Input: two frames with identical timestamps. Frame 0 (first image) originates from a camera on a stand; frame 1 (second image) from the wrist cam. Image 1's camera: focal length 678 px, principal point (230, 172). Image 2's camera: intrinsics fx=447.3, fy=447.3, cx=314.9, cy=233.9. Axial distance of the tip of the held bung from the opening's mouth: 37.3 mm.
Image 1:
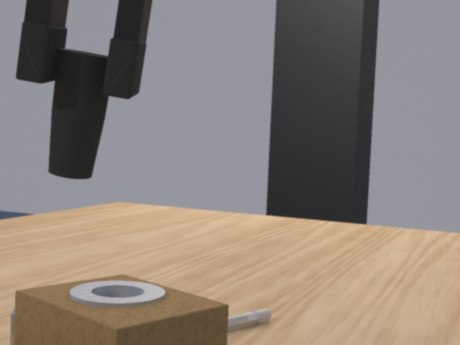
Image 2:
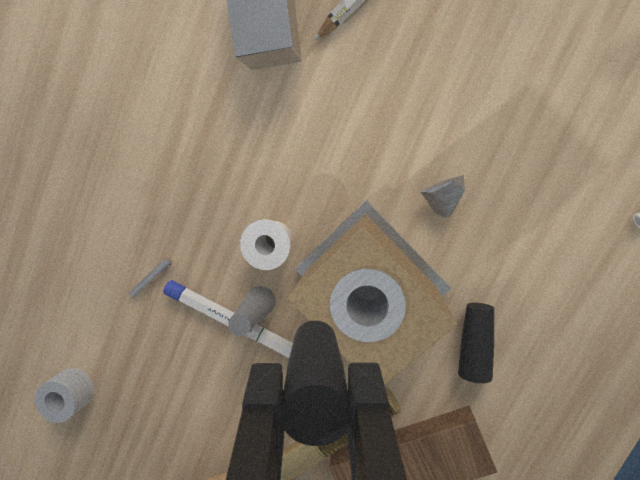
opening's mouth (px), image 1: (118, 291)
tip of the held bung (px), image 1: (70, 173)
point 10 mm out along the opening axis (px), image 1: (119, 260)
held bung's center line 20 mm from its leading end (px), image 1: (78, 111)
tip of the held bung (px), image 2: (315, 339)
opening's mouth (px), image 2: (367, 306)
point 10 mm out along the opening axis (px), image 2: (367, 313)
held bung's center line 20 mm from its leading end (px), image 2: (315, 373)
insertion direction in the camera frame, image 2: [0.13, -0.14, 0.98]
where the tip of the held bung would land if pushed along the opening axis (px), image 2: (327, 305)
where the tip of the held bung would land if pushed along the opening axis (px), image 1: (66, 289)

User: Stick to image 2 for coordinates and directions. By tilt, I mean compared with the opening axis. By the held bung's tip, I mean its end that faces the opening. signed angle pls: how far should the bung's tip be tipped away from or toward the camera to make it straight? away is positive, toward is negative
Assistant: +6.0°

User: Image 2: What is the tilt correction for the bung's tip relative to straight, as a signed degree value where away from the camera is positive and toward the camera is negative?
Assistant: +6.0°

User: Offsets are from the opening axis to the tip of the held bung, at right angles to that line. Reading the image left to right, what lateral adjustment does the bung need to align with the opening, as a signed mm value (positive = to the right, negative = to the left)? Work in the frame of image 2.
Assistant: +15.9 mm

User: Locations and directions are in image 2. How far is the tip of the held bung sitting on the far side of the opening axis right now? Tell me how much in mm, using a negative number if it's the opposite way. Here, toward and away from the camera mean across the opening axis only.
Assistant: 3.6

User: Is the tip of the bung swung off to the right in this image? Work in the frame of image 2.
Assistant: No.

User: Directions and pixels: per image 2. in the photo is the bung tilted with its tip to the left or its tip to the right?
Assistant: left

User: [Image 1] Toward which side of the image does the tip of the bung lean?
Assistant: Left
